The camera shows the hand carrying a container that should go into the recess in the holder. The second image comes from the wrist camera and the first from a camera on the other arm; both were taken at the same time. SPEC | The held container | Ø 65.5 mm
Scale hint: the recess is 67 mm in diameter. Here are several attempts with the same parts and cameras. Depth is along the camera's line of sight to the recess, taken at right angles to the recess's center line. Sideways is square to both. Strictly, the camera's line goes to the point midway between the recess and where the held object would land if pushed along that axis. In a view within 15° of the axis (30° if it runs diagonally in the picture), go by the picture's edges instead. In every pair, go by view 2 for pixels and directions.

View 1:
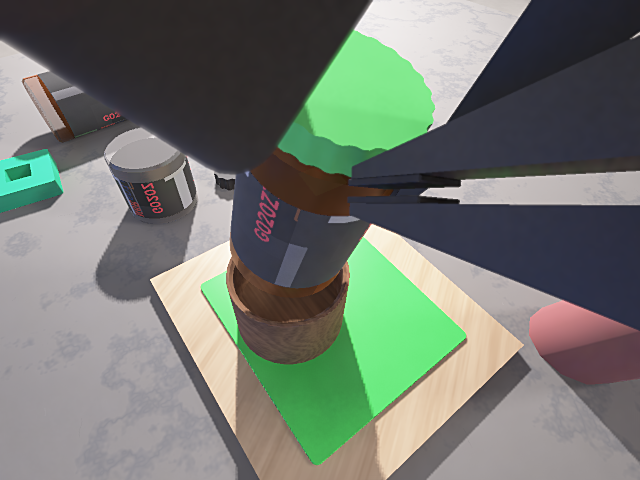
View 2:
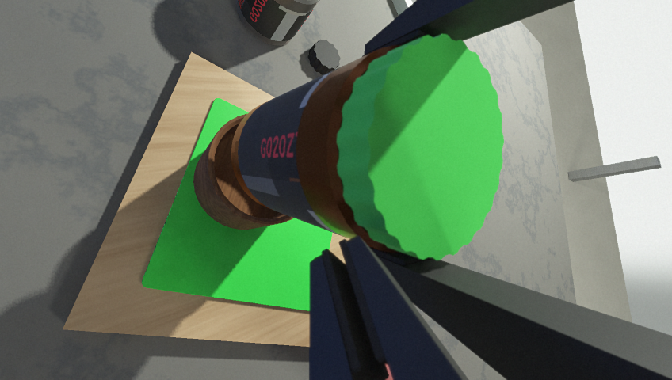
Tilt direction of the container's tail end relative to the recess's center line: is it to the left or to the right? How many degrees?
Right, 2°

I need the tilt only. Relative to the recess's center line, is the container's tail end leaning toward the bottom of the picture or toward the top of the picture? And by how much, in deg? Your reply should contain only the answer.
Down, 15°

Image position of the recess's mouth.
x=269, y=167

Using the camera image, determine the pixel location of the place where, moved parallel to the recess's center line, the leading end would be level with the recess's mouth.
x=273, y=164

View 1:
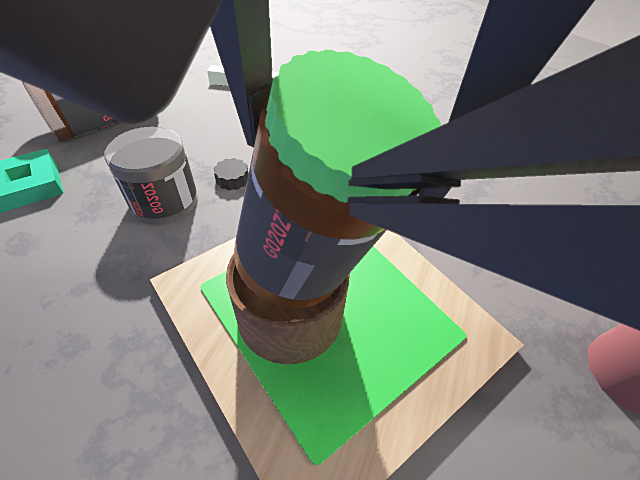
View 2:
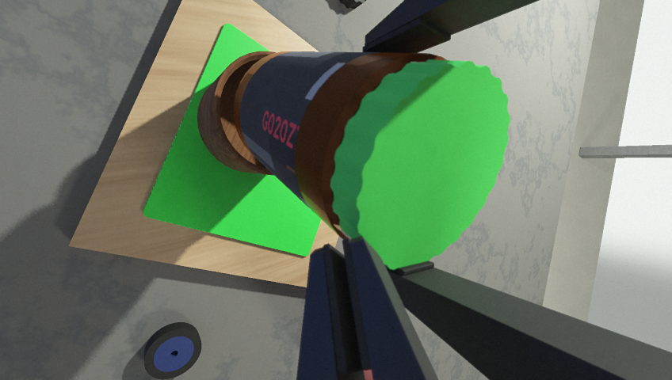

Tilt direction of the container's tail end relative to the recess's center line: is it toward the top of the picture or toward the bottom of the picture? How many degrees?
Down, 16°

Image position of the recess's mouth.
x=277, y=115

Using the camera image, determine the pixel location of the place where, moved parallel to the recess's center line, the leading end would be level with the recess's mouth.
x=281, y=116

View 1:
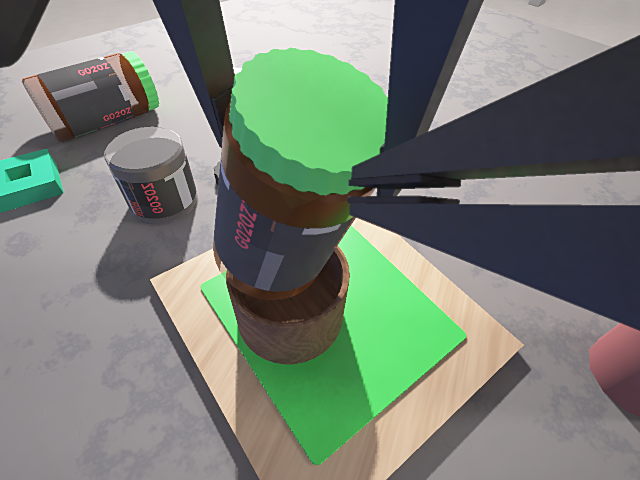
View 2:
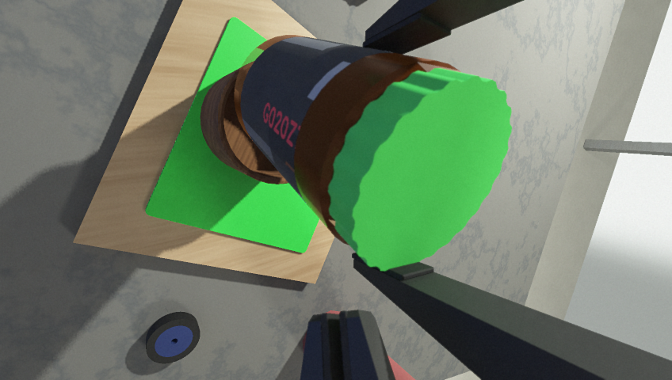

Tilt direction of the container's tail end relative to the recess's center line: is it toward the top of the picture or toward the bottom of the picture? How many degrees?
Down, 17°

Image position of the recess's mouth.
x=282, y=124

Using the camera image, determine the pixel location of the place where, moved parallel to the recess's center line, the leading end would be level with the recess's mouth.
x=285, y=100

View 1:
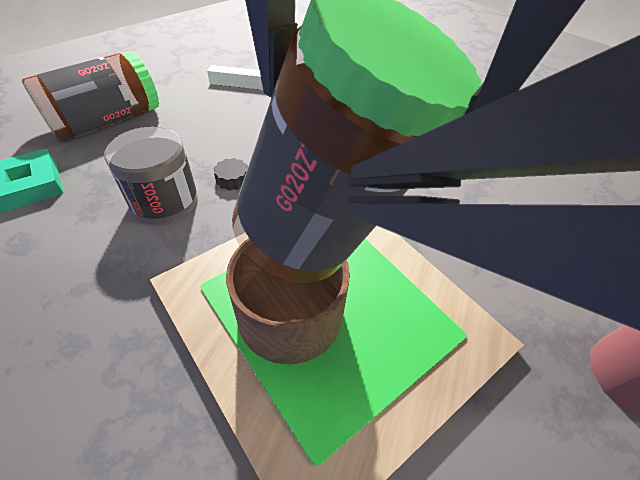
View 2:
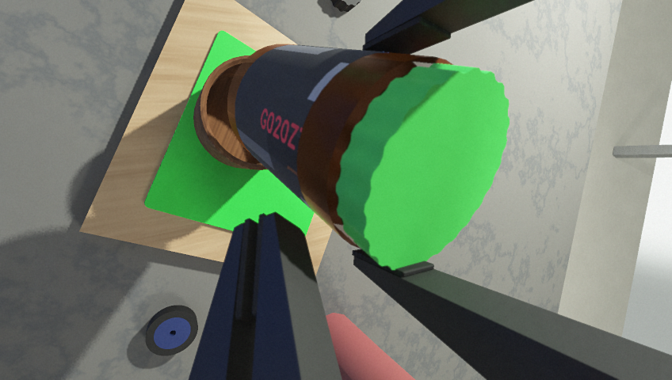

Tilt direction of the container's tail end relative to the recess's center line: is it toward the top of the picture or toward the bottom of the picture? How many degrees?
Down, 20°

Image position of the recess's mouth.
x=261, y=114

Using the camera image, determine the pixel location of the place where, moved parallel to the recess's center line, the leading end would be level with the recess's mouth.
x=267, y=115
